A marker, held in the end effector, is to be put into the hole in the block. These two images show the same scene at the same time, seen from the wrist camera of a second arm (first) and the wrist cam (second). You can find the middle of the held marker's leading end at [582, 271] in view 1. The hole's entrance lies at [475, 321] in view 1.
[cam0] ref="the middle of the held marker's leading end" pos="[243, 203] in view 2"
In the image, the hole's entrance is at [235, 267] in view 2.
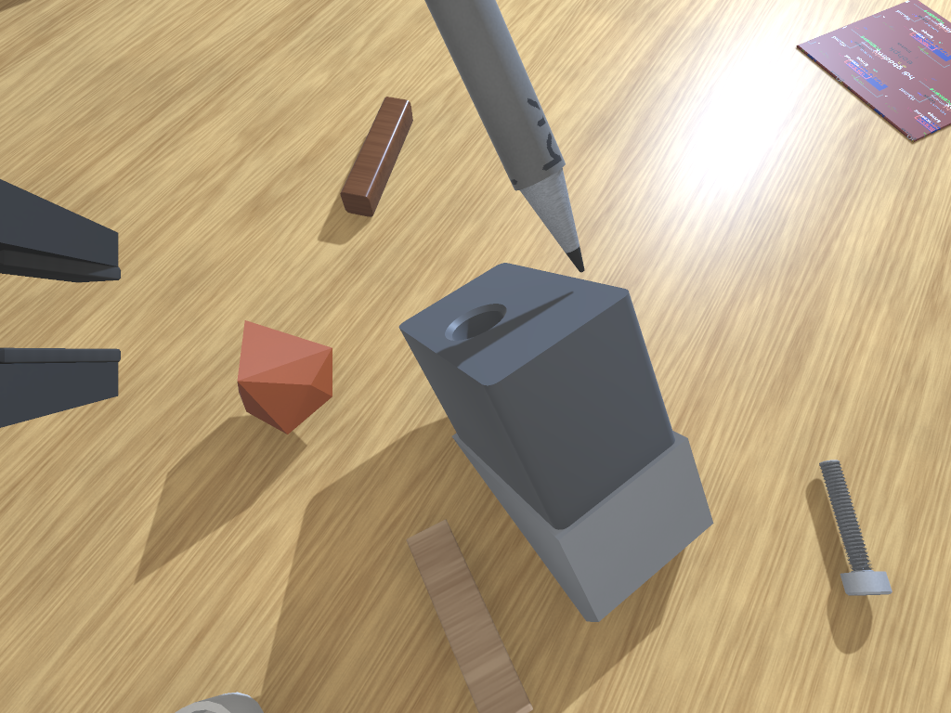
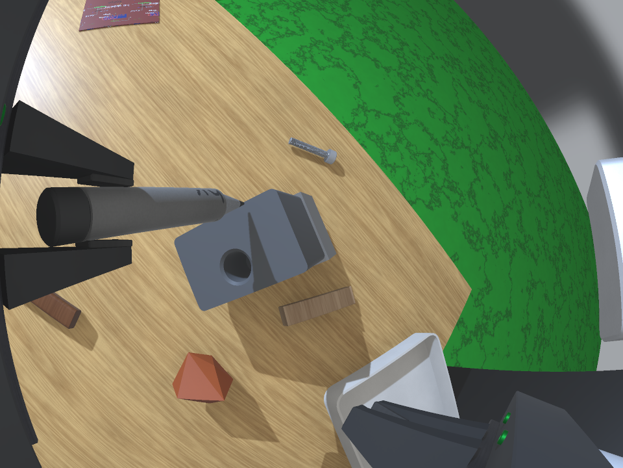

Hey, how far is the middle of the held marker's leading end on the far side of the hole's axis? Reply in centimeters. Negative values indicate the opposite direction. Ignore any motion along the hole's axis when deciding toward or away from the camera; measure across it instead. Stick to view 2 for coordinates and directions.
-1.21
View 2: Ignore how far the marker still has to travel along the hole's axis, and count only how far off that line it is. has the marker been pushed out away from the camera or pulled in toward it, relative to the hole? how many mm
pulled in toward the camera, 12.1 mm
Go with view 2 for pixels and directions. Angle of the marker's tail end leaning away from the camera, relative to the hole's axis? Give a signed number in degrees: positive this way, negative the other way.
4
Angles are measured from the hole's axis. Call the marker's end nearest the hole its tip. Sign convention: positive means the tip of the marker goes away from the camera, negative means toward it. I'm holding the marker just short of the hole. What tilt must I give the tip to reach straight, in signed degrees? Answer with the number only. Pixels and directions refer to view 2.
4
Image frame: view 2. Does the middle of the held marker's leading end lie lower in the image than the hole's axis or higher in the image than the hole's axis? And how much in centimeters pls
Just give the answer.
Higher, 3.84 cm
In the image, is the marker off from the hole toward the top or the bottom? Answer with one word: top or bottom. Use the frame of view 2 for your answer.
top
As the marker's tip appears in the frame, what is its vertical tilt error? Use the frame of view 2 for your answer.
Tip tilted up
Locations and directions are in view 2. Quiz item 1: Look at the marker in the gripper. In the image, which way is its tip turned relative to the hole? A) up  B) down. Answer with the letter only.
A
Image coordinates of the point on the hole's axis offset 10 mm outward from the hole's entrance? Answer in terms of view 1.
[464, 297]
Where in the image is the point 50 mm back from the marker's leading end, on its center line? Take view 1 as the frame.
[515, 123]
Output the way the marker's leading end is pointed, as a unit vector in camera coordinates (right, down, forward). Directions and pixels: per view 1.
[0.46, 0.81, 0.37]
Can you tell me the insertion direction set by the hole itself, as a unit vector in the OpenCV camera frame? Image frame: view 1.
[0.39, 0.81, 0.43]
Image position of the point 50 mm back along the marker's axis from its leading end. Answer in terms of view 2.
[192, 206]
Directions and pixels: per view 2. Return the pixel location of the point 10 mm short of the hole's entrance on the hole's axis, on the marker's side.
[228, 269]
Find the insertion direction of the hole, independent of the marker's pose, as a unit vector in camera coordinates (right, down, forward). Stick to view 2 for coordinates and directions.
[0.21, -0.04, 0.98]
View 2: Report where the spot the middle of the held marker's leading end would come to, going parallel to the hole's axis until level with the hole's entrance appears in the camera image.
[246, 203]
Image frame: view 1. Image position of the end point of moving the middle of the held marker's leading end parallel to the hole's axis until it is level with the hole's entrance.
[586, 283]
